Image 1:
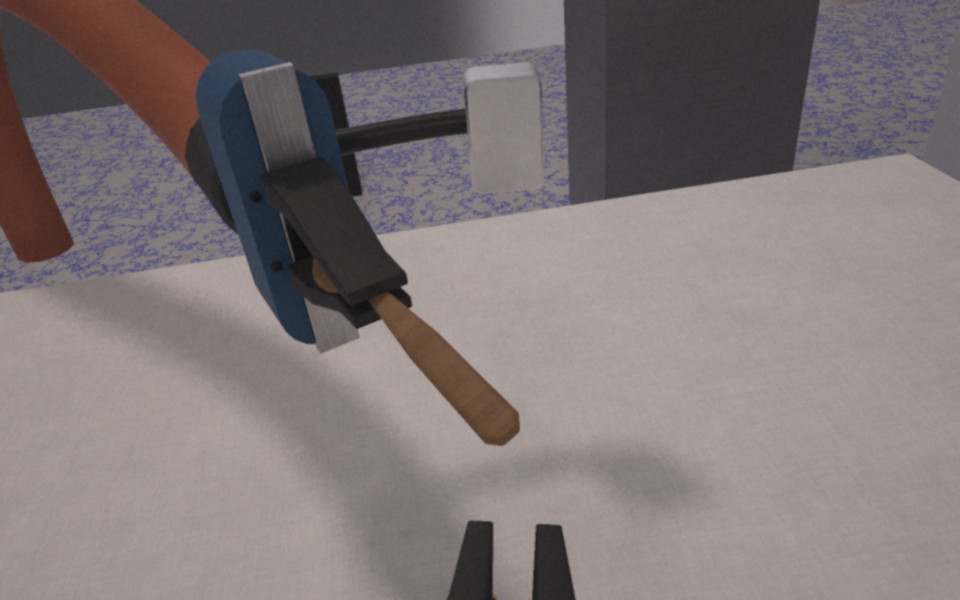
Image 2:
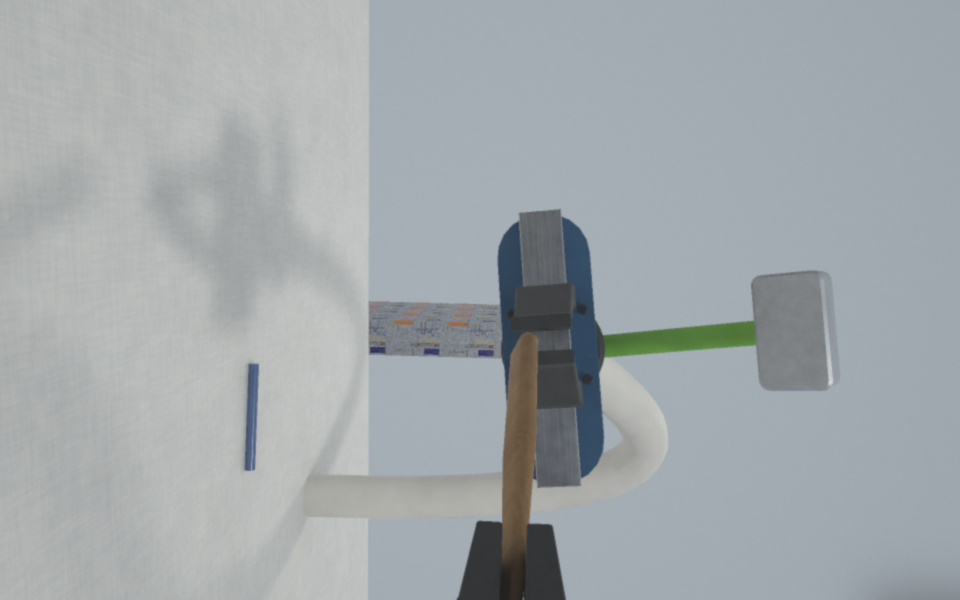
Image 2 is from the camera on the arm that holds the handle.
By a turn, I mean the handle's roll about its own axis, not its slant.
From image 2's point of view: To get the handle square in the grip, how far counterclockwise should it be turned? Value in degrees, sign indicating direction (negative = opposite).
22
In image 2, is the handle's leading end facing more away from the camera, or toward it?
away
